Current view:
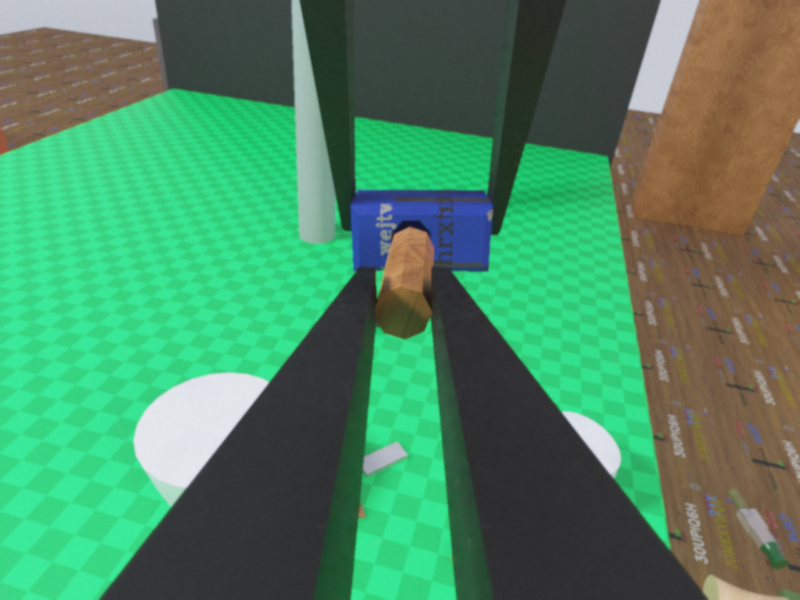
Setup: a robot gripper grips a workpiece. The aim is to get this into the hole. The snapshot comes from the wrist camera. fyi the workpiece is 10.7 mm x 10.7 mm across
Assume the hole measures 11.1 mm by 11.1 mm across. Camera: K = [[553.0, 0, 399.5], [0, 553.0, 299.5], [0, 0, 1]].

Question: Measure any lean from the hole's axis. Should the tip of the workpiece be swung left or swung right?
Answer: It should be swung left.

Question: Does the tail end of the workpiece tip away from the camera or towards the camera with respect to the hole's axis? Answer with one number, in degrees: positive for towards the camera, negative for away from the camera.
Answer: -1

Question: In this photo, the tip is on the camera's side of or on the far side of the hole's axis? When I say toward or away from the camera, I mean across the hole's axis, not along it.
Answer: Camera's side

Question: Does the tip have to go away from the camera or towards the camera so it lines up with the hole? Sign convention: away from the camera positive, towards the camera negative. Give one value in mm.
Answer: +1.6

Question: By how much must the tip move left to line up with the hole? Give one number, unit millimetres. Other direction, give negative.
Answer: +0.2
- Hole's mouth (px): (410, 240)
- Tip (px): (411, 248)
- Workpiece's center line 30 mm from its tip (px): (405, 294)
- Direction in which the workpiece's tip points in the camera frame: [0.06, -0.40, 0.91]
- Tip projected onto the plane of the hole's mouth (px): (411, 235)
